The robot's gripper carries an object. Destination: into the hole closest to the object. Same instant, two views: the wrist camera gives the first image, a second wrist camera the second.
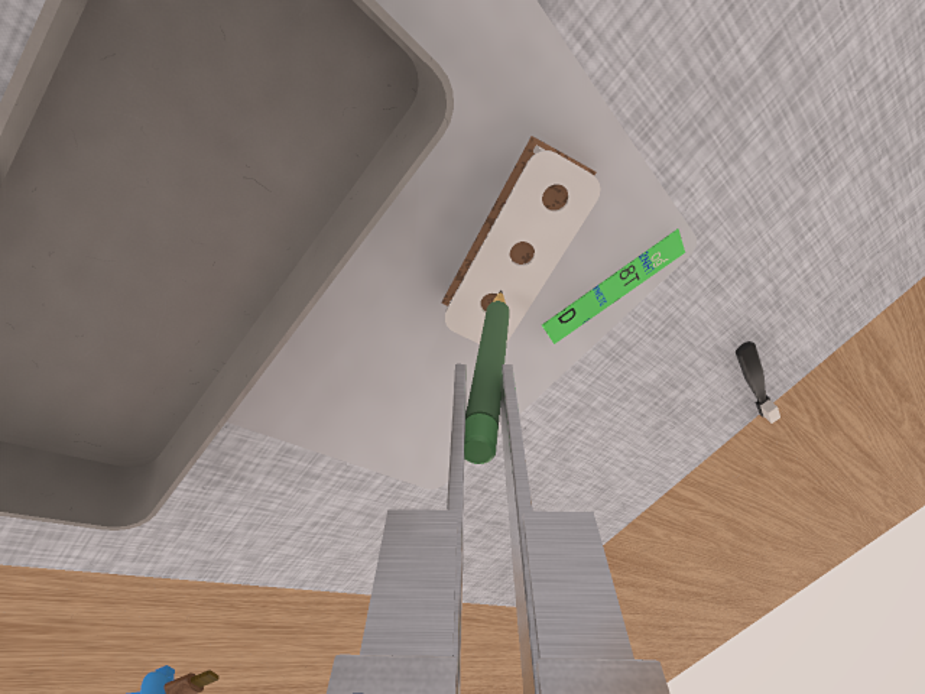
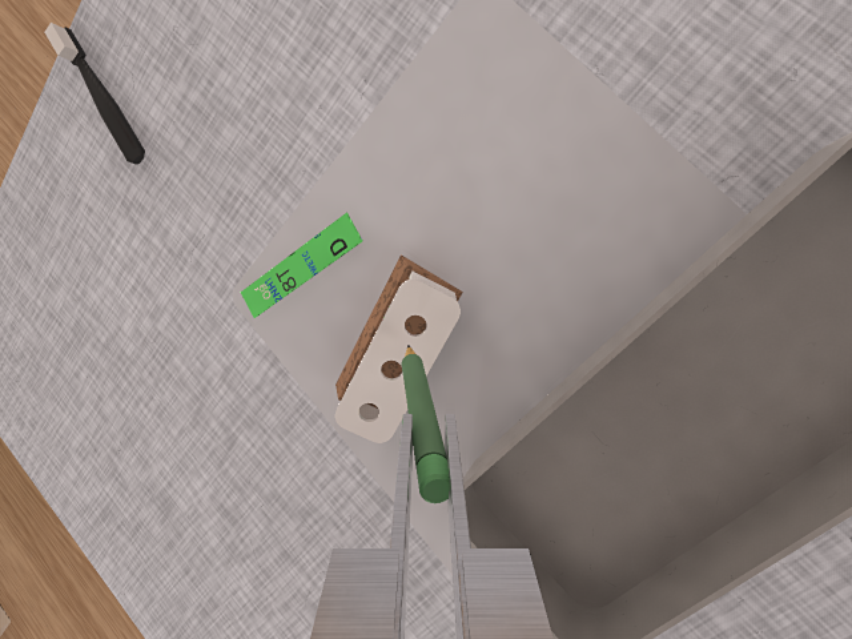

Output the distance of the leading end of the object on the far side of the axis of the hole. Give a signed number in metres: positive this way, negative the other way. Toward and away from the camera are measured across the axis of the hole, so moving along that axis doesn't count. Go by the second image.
0.0089

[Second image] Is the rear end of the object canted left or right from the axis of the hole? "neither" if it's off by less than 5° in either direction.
Right

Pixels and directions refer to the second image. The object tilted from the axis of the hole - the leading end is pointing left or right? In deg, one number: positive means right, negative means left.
-6.0

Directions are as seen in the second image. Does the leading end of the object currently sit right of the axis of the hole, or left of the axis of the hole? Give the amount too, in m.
Left, 0.0026 m

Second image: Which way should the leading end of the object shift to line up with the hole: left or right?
Right
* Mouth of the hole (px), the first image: (492,304)
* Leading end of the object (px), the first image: (501,291)
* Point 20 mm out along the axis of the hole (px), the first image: (494,323)
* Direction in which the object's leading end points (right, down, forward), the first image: [0.12, -0.46, 0.88]
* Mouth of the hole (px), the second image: (415,325)
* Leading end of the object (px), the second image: (408,345)
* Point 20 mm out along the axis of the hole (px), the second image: (414,339)
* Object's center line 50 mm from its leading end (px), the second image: (417,390)
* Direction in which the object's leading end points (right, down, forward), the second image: [-0.10, -0.30, 0.95]
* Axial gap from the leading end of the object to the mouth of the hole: 0.0053 m
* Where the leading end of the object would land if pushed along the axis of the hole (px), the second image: (408,342)
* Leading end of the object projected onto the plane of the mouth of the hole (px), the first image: (500,286)
